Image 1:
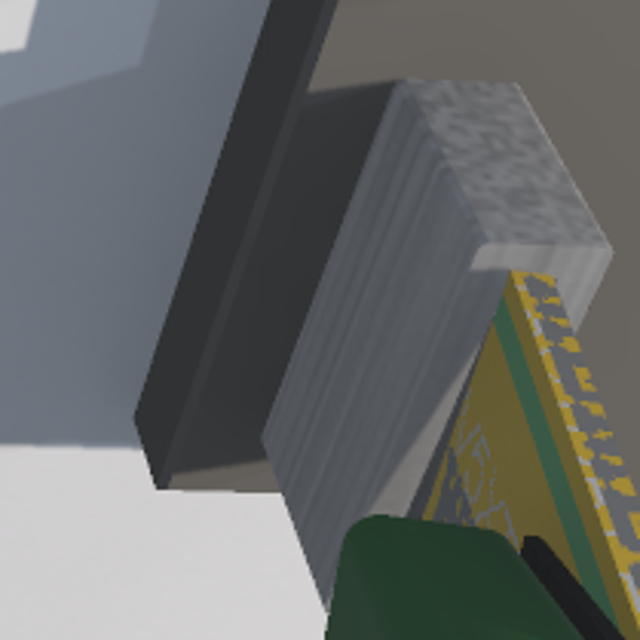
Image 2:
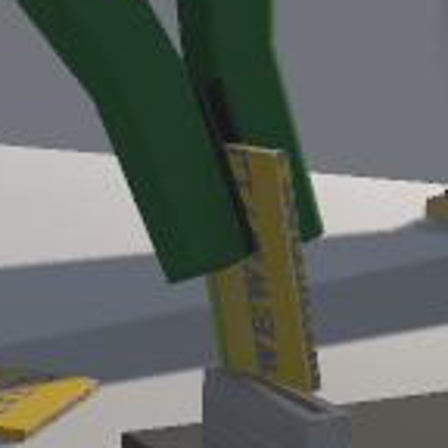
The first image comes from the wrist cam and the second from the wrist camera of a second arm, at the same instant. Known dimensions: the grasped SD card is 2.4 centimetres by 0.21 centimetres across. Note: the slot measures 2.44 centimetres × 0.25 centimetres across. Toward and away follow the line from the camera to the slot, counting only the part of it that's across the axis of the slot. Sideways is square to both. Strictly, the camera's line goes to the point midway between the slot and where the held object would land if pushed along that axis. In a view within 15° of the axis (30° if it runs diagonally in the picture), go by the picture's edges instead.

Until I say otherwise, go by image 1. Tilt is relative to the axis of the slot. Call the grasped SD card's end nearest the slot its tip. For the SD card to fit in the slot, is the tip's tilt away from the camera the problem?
Yes
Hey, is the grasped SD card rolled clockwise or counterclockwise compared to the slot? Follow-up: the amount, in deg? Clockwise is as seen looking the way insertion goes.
0.9 deg counterclockwise
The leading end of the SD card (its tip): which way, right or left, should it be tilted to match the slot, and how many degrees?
Left, 5.1°
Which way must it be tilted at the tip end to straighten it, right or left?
left
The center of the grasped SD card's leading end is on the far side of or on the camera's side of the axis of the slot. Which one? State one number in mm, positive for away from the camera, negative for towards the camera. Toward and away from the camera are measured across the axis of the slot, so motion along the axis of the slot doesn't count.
-1
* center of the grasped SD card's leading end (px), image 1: (466, 446)
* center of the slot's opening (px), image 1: (459, 442)
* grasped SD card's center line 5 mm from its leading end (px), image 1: (485, 508)
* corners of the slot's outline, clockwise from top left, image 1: (510, 278), (557, 280), (414, 589), (372, 588)
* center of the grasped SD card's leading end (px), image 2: (269, 377)
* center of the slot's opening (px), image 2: (275, 388)
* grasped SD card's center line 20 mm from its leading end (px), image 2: (247, 235)
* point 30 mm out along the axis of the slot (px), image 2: (285, 170)
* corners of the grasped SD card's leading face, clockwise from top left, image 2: (219, 365), (232, 361), (322, 390), (309, 394)
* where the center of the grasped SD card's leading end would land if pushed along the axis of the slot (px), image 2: (268, 386)
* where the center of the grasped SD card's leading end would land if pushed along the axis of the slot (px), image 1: (458, 428)
